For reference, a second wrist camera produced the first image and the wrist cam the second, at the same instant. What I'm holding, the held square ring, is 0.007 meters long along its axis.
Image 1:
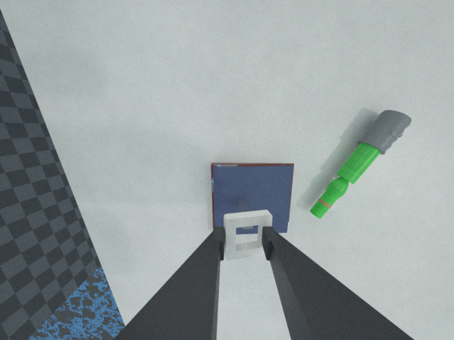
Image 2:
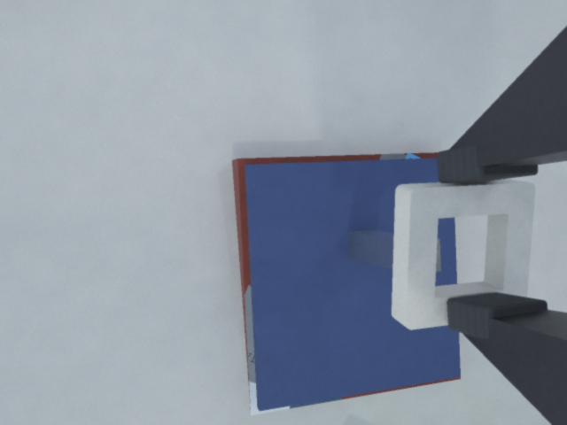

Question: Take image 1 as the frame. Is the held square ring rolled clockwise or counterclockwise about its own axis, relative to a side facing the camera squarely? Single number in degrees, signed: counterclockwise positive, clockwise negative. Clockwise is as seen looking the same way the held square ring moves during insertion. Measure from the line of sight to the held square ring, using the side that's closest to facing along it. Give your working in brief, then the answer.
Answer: Across its leading end, its midline runs from [223, 234] to [266, 228]
Square to the camera, that would run from [225, 241] to [265, 221]
So it's rolled about 24° clockwise
Answer: -24
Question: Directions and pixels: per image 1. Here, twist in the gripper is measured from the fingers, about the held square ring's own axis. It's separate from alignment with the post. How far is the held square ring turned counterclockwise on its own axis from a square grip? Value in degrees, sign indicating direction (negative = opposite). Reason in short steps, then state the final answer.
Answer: Across its leading end, its midline runs from [223, 234] to [266, 228]
Square in the fingers, that would run from [223, 234] to [266, 228]
So it's rolled about 0°
Answer: 0
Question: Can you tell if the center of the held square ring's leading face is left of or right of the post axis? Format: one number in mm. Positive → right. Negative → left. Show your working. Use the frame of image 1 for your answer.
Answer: Leading end at [245, 231], post at [247, 224]
Gap along the axis ≈ 9.8 mm
Pushed straight on, it lands at [243, 223]
Its miss has a component of 3.4 px left
Scale that way ≈ 1.42 px/mm
Offset = 3.4 / 1.42 = 2.4 mm
Answer: -2.4
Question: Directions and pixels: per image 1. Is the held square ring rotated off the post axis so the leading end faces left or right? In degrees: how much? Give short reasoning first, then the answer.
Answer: Leading end at [245, 231]
10 mm back along its center line: [250, 241]
If it were straight, that would be at [248, 241]
The difference has a component of 2.3 px right
At about 1.68 px/mm, that's 2.3 / 1.68 = 1.4 mm
Its tail end leans asin(1.4 / 10) = 8° that way, so its leading end points left
Answer: 8° left
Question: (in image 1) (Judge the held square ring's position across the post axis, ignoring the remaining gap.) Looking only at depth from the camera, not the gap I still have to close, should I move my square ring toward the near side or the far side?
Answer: Toward the far side.
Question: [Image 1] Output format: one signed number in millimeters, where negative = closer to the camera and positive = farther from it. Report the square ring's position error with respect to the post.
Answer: -1.4
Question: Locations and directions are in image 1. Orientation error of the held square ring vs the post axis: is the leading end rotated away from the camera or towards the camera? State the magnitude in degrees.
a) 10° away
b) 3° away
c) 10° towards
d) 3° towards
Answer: d
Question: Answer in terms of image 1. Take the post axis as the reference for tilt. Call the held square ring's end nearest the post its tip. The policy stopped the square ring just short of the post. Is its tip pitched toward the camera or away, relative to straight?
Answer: Its tip is pitched toward the camera.
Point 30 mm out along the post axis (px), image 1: [256, 254]
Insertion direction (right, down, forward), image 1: [-0.04, -0.25, 0.97]
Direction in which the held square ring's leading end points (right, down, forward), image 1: [-0.19, -0.26, 0.95]
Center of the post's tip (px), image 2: [426, 256]
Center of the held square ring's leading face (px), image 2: [453, 248]
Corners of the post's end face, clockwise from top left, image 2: [410, 240], [439, 238], [441, 271], [412, 274]
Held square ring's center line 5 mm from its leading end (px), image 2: [467, 253]
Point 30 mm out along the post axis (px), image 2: [516, 272]
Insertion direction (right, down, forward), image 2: [-0.29, -0.02, 0.96]
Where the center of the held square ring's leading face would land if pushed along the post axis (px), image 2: [428, 244]
